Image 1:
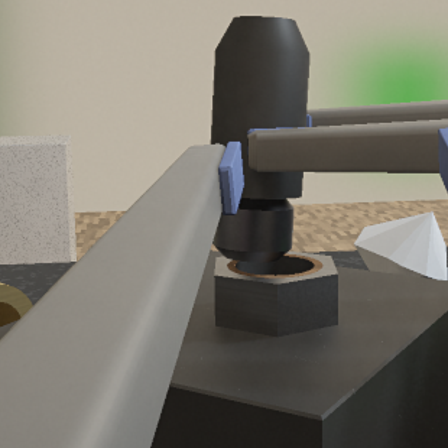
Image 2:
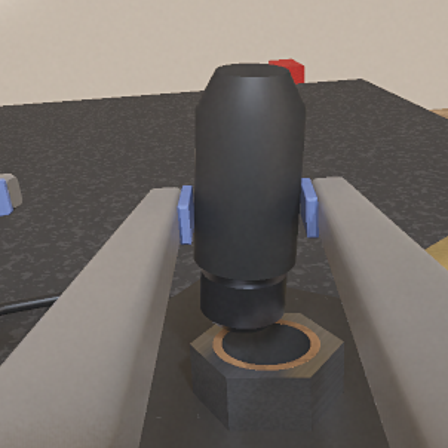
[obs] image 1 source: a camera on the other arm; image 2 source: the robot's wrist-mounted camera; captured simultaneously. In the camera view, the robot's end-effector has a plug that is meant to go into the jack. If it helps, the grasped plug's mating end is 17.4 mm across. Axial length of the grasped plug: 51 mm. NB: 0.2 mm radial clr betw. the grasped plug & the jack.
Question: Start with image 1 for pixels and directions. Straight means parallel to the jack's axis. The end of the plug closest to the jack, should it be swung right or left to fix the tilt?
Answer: It should be swung right.

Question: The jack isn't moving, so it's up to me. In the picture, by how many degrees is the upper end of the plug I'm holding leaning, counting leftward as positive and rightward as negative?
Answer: -4°

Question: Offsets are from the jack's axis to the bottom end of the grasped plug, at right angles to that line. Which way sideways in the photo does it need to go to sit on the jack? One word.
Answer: right

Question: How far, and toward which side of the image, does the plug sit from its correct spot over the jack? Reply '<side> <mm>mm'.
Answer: left 5.1mm

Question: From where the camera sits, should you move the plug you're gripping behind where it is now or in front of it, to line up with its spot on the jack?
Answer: Behind

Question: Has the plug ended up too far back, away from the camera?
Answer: No

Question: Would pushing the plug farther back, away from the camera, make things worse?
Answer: No

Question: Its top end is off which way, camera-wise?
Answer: Away from the camera.

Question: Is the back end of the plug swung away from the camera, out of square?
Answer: Yes

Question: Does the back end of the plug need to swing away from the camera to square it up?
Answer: No
